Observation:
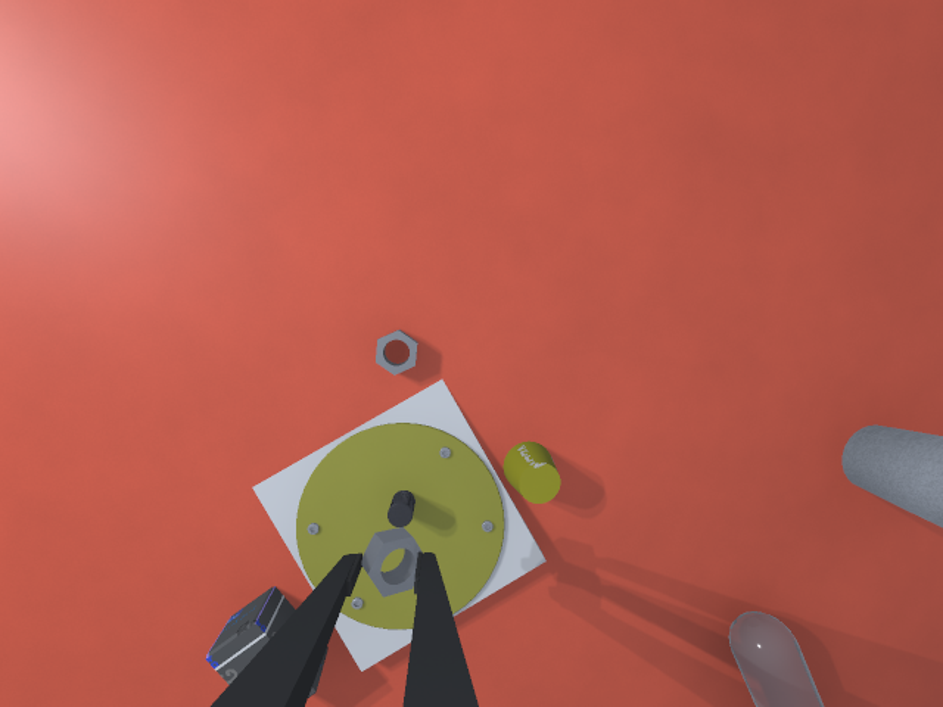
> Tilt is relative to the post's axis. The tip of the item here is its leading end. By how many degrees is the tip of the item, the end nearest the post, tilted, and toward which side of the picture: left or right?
26° to the left
